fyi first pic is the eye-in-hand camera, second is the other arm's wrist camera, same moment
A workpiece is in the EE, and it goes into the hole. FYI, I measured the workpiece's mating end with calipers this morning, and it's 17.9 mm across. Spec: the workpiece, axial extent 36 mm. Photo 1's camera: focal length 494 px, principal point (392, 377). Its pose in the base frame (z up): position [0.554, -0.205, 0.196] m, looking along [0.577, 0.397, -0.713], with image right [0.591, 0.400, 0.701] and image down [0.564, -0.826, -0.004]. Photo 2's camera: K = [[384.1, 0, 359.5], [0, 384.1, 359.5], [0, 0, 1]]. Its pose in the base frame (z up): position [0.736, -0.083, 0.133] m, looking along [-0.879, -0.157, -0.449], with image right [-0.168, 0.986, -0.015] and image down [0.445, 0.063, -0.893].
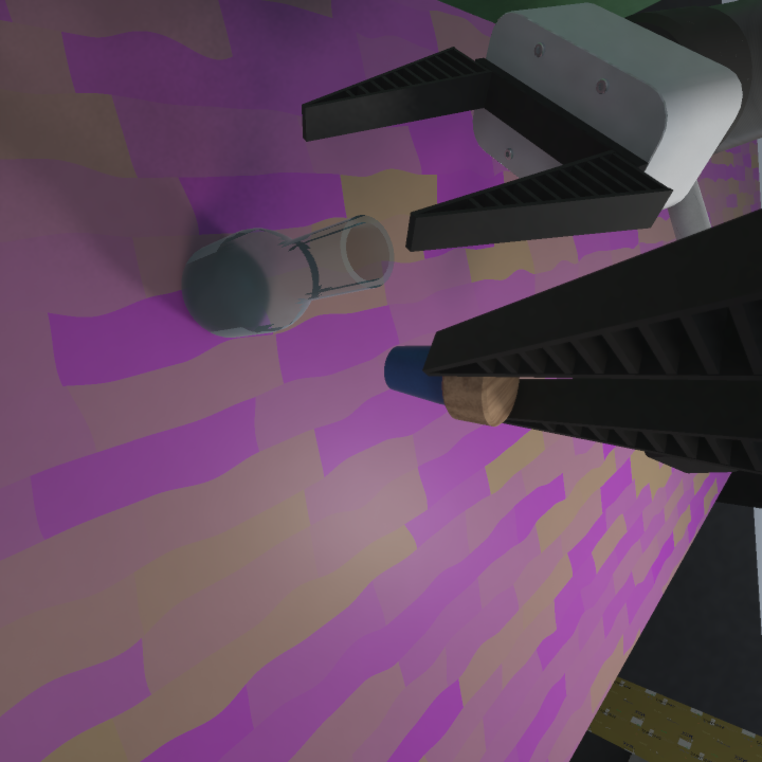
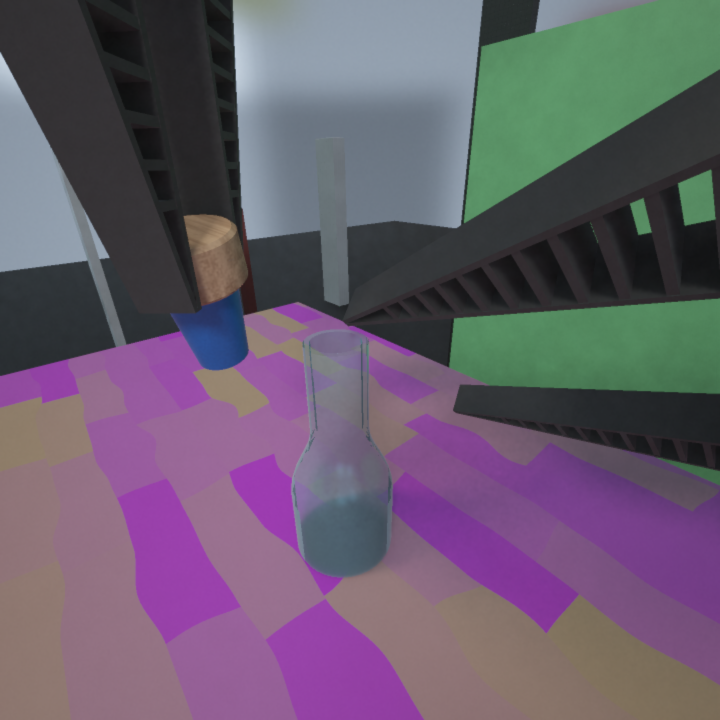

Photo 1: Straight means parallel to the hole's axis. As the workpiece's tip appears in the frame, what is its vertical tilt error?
Tip tilted up
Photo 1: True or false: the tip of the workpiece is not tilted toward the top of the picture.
False
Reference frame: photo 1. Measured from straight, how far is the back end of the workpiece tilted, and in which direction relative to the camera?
9°, away from the camera
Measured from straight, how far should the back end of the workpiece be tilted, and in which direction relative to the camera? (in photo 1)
9°, toward the camera
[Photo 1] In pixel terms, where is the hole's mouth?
(368, 251)
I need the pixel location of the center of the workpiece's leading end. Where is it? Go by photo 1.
(397, 368)
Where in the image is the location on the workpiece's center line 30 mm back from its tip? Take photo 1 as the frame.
(484, 380)
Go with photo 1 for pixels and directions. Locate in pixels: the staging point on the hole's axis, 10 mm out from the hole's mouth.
(390, 245)
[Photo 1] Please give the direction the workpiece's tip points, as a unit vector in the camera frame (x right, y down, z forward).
[-0.82, -0.13, 0.56]
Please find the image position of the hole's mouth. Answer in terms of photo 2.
(335, 341)
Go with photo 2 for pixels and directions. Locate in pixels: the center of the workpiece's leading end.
(224, 354)
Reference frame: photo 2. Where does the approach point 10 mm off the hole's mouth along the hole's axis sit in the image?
(334, 314)
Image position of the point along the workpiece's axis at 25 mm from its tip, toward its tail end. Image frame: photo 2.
(196, 276)
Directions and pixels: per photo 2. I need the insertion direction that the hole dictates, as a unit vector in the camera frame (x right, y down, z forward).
[0.01, 0.89, 0.45]
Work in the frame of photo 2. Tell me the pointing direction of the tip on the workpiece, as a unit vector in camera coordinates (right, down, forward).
[0.05, 0.77, 0.64]
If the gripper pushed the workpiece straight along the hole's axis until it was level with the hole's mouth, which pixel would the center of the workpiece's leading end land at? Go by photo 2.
(227, 372)
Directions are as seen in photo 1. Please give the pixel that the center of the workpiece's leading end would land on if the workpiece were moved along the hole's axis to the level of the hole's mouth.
(383, 368)
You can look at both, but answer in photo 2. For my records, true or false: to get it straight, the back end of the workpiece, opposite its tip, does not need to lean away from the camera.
False
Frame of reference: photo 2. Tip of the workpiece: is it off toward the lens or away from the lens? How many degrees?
Away from the lens, 12°
